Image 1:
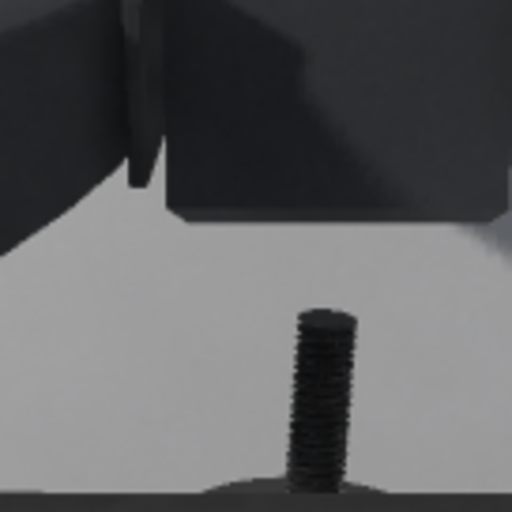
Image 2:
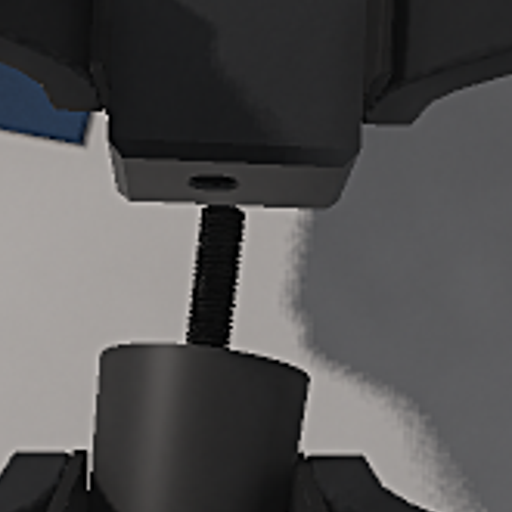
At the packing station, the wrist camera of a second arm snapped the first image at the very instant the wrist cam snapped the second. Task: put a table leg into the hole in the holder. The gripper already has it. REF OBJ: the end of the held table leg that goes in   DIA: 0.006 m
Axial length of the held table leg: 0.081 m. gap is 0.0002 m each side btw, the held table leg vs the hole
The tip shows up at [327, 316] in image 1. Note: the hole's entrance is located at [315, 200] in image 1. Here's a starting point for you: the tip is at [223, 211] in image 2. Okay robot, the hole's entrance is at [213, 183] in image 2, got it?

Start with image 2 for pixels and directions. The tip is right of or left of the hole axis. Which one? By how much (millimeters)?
Right, 2 mm
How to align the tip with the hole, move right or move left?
Left
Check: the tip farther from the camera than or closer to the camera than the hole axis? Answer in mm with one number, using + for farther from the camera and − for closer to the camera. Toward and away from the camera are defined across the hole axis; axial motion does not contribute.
-14
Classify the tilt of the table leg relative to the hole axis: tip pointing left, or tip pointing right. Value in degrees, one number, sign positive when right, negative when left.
4
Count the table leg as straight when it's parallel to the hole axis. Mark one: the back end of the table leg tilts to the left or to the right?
left
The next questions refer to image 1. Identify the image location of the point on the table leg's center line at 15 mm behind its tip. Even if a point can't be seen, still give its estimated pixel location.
[315, 470]
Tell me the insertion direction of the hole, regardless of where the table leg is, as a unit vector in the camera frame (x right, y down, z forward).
[0.01, -1.00, -0.08]
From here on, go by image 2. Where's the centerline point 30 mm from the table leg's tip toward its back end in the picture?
[196, 438]
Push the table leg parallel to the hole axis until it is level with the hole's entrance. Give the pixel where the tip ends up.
[226, 151]
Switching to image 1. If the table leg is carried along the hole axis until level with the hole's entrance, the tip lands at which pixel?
[328, 236]
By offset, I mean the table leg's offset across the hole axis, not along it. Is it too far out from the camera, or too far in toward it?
Too far in toward the camera, 14 mm.
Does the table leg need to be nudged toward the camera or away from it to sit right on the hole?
Away from it
